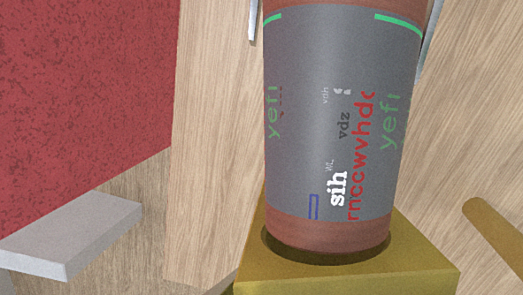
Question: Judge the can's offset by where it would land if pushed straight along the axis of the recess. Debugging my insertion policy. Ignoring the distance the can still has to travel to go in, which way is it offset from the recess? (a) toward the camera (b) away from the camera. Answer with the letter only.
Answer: a

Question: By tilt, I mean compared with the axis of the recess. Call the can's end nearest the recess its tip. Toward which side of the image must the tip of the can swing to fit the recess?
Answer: Right

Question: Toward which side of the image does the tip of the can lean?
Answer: Left
